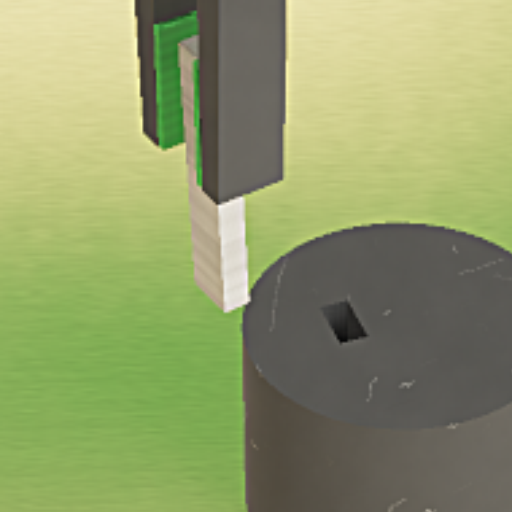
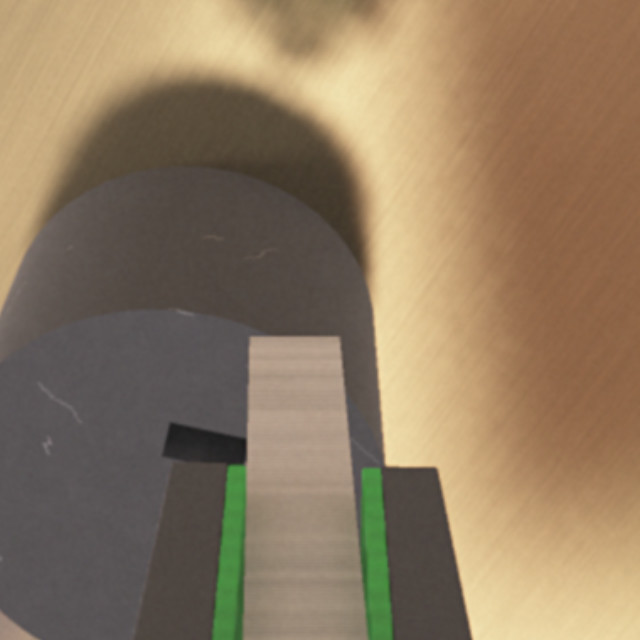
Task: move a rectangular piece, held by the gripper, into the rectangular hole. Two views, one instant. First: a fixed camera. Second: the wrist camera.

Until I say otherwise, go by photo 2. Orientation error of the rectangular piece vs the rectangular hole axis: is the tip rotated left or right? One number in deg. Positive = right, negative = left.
-2
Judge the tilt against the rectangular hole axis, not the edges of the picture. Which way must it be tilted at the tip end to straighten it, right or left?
right
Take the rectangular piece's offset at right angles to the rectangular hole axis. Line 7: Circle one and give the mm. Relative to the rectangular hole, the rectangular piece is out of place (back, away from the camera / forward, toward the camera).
Forward, toward the camera, 19.2 mm
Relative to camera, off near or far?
Near
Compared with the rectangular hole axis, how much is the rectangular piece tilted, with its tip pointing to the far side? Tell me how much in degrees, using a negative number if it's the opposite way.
1
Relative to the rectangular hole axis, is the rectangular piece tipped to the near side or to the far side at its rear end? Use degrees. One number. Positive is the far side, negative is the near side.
-1
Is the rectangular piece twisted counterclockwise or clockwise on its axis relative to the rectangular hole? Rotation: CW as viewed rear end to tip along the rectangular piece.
counterclockwise
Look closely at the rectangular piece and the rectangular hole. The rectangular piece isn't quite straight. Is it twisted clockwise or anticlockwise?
anticlockwise
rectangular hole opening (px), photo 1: [343, 321]
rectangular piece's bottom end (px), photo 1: [221, 294]
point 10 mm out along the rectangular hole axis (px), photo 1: [344, 277]
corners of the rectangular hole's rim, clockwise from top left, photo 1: [319, 307], [347, 300], [368, 336], [340, 343]
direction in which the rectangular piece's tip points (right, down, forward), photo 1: [0.01, 0.84, 0.54]
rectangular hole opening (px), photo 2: [207, 448]
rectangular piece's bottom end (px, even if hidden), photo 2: [294, 353]
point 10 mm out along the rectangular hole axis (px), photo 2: [200, 500]
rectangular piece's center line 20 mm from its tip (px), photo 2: [298, 458]
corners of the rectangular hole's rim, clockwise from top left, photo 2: [169, 421], [253, 439], [243, 474], [161, 456]
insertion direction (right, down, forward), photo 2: [0.03, -0.36, 0.93]
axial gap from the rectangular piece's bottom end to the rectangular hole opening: 7.1 mm
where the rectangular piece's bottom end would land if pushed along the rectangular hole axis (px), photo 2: [295, 320]
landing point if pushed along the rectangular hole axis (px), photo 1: [222, 326]
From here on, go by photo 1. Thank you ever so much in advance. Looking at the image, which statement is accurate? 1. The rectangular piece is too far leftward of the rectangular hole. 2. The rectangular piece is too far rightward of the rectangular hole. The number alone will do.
1
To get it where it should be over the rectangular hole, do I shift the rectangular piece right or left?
right
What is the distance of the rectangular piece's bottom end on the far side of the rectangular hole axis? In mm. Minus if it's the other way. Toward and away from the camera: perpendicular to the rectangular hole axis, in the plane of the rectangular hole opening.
-0.7
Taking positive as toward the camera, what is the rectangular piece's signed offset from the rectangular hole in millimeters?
+0.7 mm
